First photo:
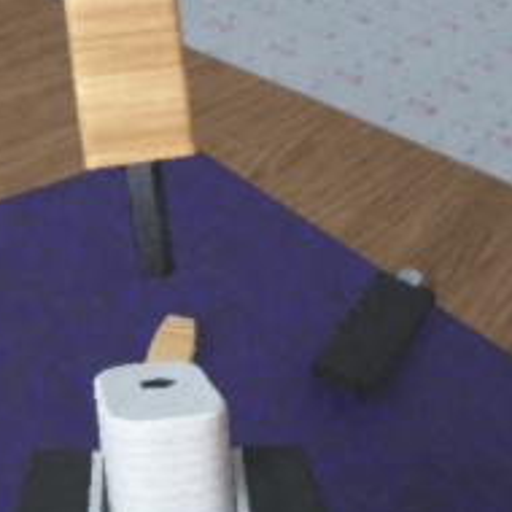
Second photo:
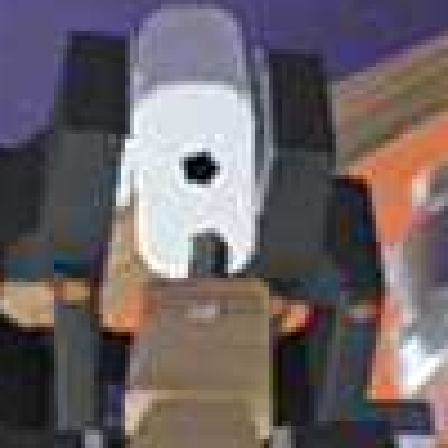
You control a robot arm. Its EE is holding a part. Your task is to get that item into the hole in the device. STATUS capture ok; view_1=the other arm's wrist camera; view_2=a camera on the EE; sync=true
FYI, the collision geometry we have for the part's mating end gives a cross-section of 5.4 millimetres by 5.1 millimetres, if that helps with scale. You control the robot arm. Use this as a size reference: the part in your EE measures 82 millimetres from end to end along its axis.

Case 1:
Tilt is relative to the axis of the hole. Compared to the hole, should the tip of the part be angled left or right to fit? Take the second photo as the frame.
Left.

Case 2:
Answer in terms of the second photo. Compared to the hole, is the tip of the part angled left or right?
Right.

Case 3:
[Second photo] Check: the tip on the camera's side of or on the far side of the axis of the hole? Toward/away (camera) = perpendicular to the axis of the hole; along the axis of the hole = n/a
far side

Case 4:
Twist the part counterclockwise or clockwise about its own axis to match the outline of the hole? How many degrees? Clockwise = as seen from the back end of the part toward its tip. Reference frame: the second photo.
Hard to tell from this view: somewhere between 7° clockwise and 23° counterclockwise. I'd look again from closer, or from another side.

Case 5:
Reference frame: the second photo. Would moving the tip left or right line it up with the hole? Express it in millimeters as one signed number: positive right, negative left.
-0.5
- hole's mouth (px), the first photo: (157, 383)
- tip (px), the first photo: (156, 275)
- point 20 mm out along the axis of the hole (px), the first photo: (146, 252)
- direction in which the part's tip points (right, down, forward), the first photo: [0.13, 0.99, 0.06]
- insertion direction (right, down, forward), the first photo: [0.07, 1.00, 0.04]
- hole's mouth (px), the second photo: (199, 168)
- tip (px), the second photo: (208, 245)
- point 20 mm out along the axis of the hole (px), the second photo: (203, 226)
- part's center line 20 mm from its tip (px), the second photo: (204, 316)
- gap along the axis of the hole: 17.2 mm
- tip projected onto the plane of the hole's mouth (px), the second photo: (205, 194)
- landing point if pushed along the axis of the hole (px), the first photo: (165, 390)

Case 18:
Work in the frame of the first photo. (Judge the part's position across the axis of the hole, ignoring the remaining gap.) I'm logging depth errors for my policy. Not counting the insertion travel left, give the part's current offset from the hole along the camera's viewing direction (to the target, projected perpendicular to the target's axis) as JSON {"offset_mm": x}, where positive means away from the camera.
{"offset_mm": -4.0}

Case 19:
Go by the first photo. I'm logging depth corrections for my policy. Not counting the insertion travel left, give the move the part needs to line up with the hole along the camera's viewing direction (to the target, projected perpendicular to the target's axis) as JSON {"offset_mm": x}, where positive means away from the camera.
{"offset_mm": 4.0}
